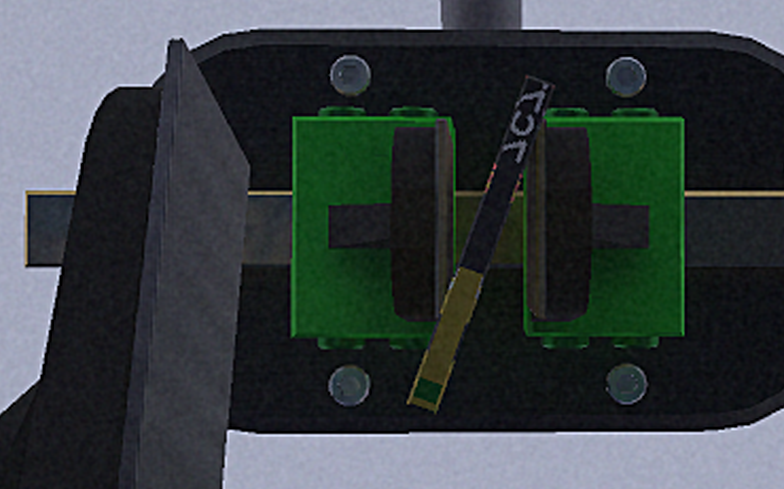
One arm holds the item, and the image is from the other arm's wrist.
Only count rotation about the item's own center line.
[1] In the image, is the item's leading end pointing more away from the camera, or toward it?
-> Toward
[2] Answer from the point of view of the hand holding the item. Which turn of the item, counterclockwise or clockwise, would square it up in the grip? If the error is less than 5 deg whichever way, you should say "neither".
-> Clockwise
